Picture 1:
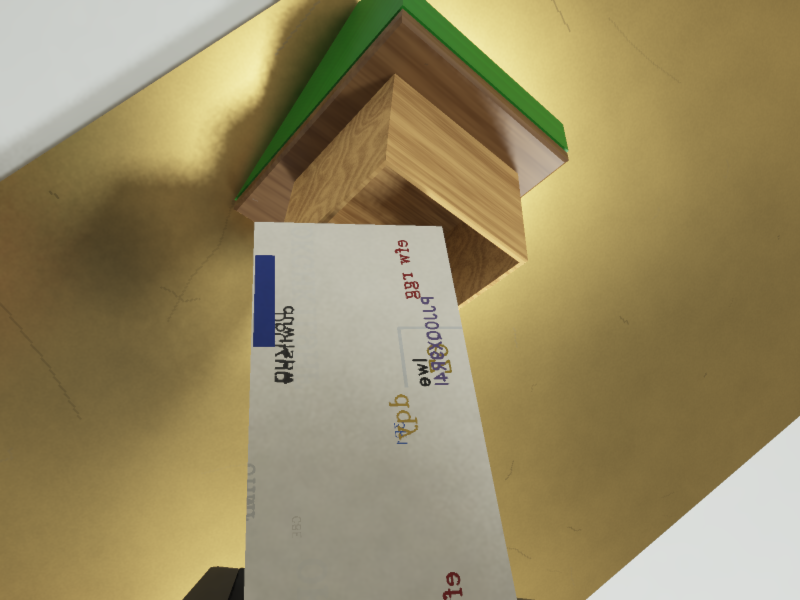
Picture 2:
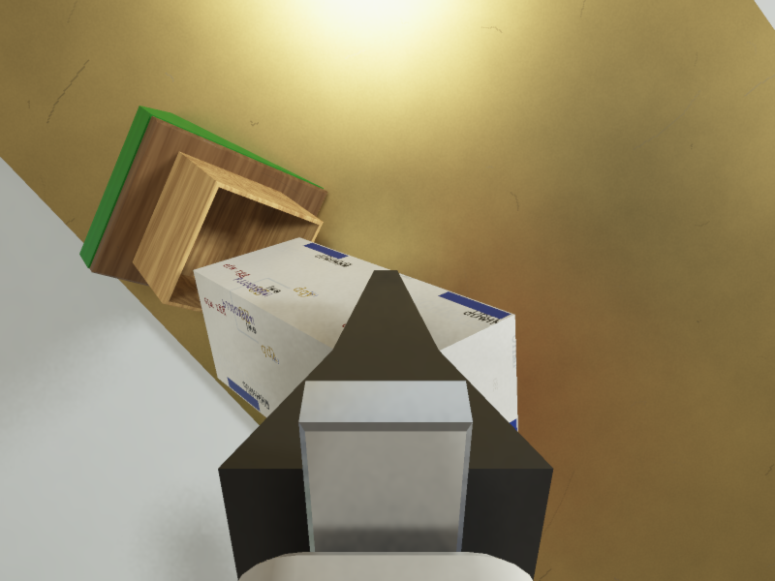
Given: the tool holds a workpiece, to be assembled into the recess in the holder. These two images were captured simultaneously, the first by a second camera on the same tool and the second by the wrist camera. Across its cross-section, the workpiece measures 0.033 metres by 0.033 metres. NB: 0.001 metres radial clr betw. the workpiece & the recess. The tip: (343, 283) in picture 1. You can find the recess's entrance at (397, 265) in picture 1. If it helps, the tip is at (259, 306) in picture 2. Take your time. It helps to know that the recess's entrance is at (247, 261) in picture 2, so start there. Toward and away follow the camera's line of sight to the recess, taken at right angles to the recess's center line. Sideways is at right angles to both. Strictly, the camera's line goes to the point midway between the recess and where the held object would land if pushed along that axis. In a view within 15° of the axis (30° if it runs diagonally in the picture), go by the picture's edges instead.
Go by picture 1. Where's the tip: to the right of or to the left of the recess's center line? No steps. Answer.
Left
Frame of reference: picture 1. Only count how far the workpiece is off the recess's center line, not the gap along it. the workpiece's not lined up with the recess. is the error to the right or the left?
to the left
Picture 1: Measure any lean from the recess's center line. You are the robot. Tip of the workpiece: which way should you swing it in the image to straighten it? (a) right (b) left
a
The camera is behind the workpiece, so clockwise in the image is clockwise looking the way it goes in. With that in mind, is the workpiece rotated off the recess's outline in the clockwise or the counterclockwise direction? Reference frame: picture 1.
It's rotated off in the counterclockwise direction.
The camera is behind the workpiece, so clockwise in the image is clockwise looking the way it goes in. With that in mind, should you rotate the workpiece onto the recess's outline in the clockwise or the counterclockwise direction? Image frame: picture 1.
Rotate it in the clockwise direction.
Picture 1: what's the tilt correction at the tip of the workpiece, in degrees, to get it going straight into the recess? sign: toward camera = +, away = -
-5°
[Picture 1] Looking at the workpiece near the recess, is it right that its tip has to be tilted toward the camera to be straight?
No
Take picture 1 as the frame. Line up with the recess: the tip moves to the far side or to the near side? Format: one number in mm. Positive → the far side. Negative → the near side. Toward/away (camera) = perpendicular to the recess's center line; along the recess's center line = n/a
1.8
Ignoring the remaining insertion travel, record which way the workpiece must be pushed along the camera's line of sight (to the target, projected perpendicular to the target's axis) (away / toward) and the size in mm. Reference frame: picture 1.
Away, 1.8 mm
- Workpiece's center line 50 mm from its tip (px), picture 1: (362, 540)
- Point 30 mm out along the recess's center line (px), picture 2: (294, 306)
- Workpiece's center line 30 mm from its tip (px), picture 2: (313, 337)
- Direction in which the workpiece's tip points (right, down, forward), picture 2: [-0.61, -0.25, 0.75]
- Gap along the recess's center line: 8.8 mm
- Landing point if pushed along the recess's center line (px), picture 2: (246, 293)
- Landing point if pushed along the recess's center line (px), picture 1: (347, 253)
